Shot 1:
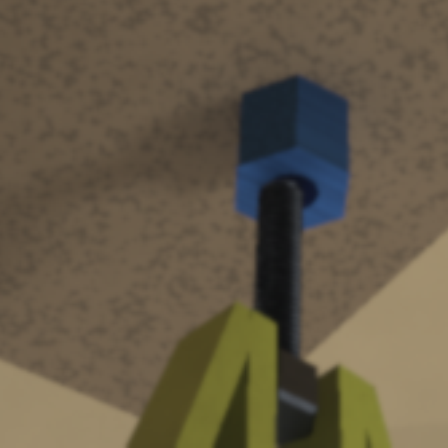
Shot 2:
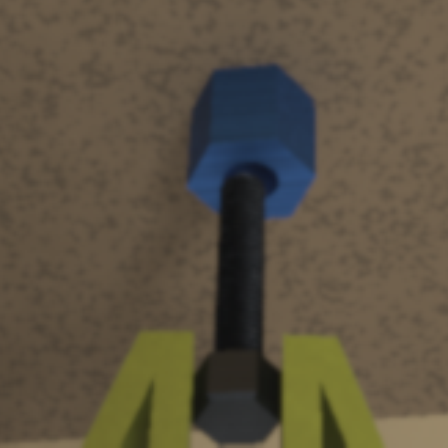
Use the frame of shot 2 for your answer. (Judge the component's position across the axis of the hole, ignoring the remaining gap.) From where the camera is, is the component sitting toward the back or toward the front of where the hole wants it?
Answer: back
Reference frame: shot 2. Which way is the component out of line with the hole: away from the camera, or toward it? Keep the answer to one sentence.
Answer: It is out of line away from the camera.
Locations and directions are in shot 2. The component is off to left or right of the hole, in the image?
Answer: Left
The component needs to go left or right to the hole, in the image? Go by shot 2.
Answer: Right
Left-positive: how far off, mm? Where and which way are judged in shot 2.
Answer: 1 mm
